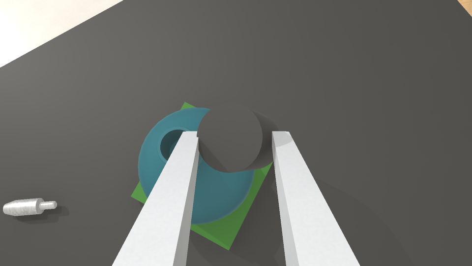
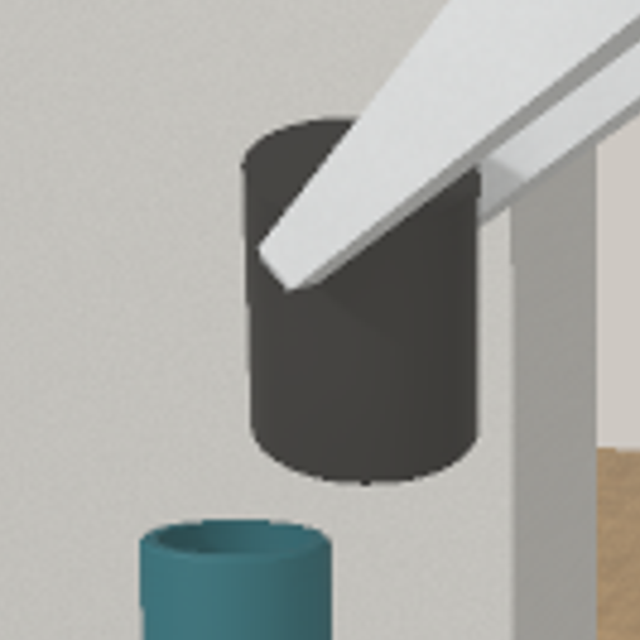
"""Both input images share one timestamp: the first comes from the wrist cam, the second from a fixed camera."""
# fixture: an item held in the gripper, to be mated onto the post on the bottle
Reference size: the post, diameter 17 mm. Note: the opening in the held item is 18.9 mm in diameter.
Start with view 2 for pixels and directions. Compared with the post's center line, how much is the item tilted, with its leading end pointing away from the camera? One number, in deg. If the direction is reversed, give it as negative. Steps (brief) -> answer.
If it were straight, the item would be seen about 80° from end-on
It's seen about 60° from end-on
Its back end leans 80 - 60 = 20° towards the camera, so its leading end points away from the camera
So: 20
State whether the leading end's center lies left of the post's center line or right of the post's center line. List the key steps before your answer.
Leading end at (365, 429), post at (234, 537)
Gap along the axis ≈ 4.9 mm
Pushed straight on, it lands at (366, 478)
Its miss has a component of 132.6 px right
Scale that way ≈ 10.84 px/mm
Offset = 132.6 / 10.84 = 12.2 mm
So: right
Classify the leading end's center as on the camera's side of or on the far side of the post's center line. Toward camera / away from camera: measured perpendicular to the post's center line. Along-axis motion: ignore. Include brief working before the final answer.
View 2: leading end at (365, 429), post at (234, 537)
View 1: leading end at (253, 141), post at (177, 146)
Let g be the gap along the axis, d the offset away from view 2's camera, and s the offset to the right in view 2
s ≈ 12.2 mm
In view 2 it looks 10.5 mm out along the axis: 0.98 g + 0.21 d = 10.5
In view 1 it looks -21.2 mm across the axis (down is positive): -0.92 d + 0.38 s = -21.2
Solving: g = 4.7 mm, d = 28.1 mm
So: far side
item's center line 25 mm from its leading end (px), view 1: (231, 137)
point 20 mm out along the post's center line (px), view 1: (166, 136)
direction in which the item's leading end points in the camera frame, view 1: [0.33, 0.06, 0.94]
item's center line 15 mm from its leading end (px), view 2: (363, 291)
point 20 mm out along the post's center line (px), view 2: (229, 317)
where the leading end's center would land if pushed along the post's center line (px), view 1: (253, 143)
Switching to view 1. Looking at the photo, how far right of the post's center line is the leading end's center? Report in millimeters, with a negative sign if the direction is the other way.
30.6
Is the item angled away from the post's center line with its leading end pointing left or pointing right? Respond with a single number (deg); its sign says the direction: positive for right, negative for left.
18
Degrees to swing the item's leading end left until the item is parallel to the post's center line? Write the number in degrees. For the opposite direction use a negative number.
18
